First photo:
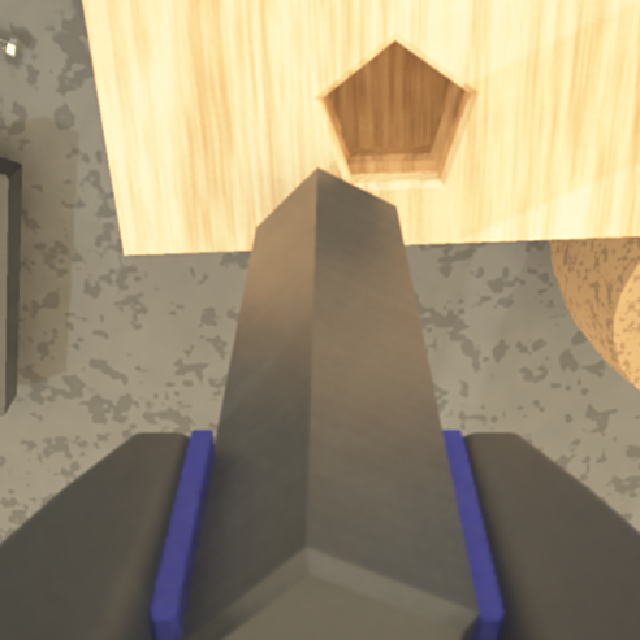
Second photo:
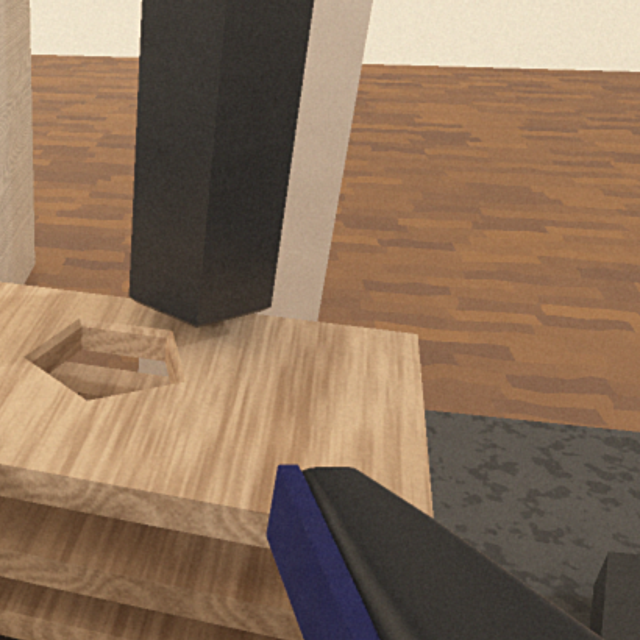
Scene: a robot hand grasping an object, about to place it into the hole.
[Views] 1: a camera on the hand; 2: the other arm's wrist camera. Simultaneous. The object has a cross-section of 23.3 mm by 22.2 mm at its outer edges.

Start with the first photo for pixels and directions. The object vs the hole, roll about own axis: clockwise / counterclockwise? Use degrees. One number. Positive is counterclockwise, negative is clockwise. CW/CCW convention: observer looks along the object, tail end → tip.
7

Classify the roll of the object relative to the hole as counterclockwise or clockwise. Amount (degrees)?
Counterclockwise, 7 degrees

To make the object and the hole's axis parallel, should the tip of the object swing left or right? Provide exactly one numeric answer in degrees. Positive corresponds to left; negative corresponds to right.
0

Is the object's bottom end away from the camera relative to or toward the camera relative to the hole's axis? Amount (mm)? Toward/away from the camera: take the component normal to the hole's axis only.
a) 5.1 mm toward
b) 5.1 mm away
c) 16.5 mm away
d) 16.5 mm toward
c

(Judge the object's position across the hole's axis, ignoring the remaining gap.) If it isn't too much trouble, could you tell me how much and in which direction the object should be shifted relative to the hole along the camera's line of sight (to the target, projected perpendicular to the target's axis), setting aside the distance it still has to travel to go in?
16.5 mm toward the camera
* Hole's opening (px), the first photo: (395, 122)
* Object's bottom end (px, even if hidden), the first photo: (329, 235)
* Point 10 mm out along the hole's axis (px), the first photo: (400, 139)
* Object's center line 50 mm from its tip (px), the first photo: (330, 394)
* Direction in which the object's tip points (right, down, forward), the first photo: [0.00, -0.49, 0.87]
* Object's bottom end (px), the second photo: (199, 298)
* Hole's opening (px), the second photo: (109, 355)
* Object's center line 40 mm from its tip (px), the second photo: (221, 51)
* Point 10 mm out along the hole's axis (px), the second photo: (111, 299)
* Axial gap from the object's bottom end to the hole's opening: 3.4 mm
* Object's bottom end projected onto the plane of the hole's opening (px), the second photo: (197, 316)
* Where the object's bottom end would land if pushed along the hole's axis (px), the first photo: (329, 228)

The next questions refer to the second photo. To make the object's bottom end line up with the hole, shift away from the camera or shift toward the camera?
Toward
